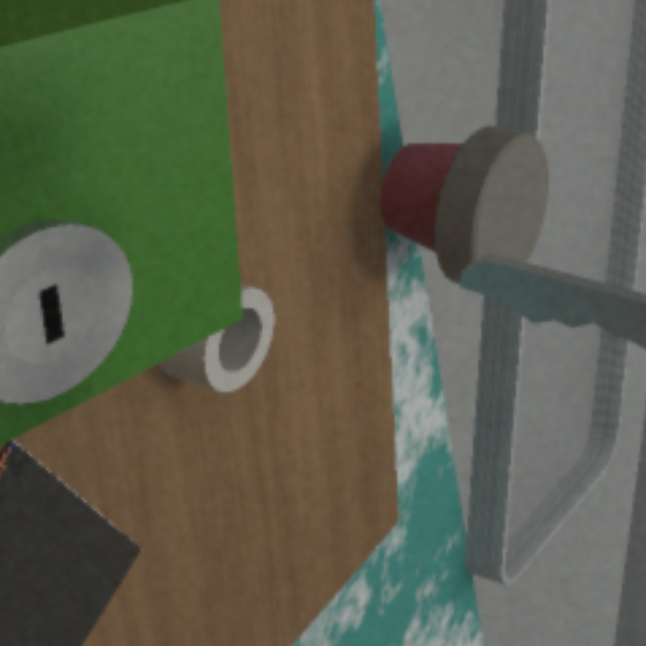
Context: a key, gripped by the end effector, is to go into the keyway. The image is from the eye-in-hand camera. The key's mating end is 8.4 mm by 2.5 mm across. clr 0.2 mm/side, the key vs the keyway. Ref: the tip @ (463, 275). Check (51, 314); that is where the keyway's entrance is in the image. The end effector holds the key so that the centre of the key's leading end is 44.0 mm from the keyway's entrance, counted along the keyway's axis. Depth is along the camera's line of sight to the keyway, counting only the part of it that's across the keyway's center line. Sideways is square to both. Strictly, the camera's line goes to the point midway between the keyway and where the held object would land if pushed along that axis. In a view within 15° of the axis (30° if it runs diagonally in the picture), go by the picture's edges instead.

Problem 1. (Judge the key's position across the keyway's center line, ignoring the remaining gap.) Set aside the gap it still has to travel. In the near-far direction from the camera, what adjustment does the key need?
Move it nearer the camera.

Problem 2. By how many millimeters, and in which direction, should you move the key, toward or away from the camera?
23.4 mm toward the camera

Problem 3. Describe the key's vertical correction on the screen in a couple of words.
Move it down

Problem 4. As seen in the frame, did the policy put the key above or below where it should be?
Above

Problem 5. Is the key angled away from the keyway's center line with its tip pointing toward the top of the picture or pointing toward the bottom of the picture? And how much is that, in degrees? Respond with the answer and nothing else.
Down, 7°

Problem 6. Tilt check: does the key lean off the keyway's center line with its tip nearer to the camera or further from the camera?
Nearer

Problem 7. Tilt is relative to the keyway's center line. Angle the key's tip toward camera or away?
away
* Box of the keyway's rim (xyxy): [38, 283, 64, 345]
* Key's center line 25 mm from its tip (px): (625, 319)
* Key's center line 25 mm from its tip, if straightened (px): (605, 329)
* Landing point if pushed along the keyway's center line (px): (247, 193)
